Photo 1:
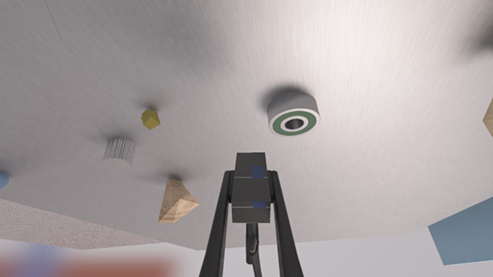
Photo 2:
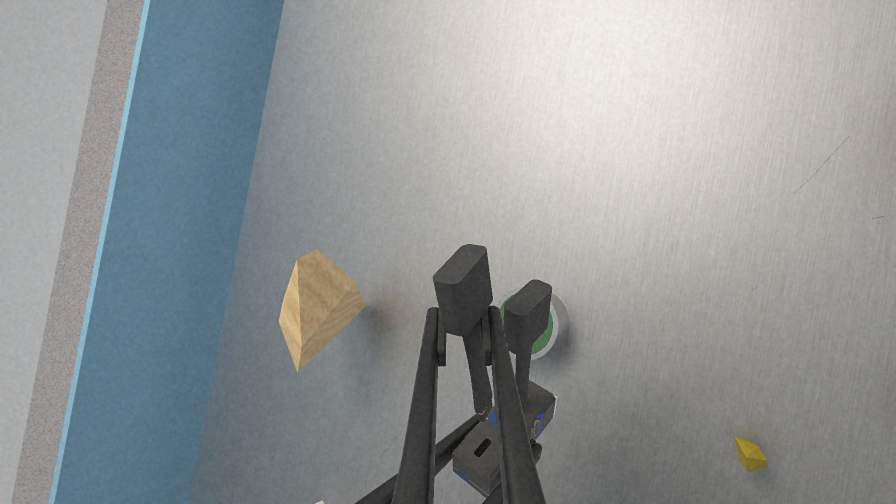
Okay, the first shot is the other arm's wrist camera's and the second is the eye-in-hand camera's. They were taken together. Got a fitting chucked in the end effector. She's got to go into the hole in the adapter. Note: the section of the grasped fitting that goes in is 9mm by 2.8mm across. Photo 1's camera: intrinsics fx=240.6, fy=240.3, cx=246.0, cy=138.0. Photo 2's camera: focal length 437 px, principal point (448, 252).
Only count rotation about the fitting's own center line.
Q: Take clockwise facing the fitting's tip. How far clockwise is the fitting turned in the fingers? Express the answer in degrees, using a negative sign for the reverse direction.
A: -29.3
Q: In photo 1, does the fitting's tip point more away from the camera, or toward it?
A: Toward
